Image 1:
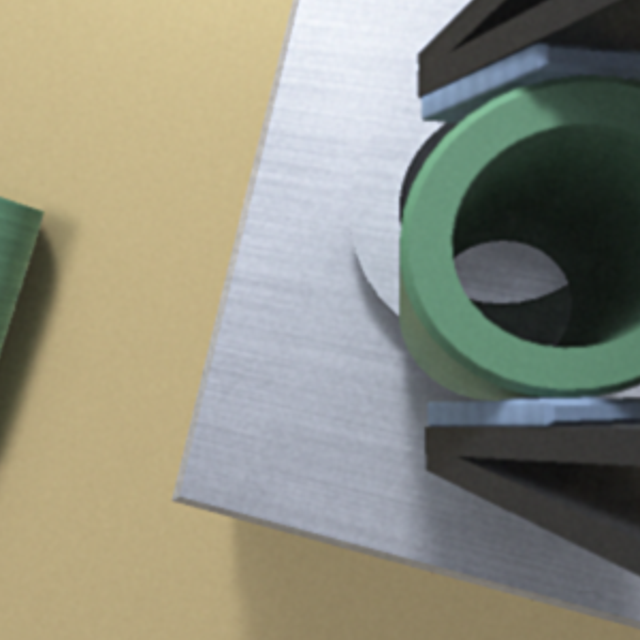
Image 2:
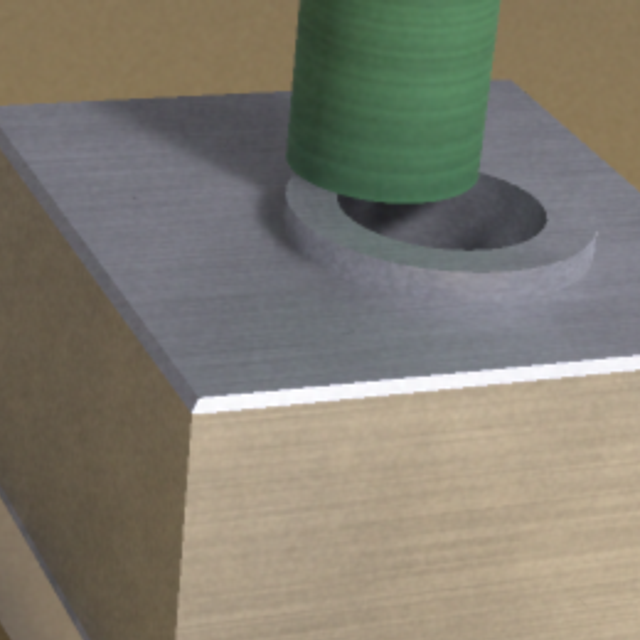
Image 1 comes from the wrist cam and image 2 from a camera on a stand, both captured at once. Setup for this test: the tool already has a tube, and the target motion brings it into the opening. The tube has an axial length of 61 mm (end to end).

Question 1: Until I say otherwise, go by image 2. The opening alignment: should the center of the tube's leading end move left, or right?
Right

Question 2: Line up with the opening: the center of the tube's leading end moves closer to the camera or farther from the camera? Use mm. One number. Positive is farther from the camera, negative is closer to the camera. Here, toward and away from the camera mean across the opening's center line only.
-11
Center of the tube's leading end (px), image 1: [498, 306]
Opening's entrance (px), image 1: [505, 201]
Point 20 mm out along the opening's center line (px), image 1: [523, 169]
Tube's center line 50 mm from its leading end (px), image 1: [552, 255]
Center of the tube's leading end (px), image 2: [382, 164]
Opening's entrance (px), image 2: [442, 206]
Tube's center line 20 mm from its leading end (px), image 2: [398, 13]
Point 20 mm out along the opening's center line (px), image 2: [460, 52]
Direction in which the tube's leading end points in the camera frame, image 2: [-0.11, 0.85, 0.51]
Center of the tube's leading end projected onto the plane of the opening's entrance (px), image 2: [382, 165]
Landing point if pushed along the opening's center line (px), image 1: [498, 306]

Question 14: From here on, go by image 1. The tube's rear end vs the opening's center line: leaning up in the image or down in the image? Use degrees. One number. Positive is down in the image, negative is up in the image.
0
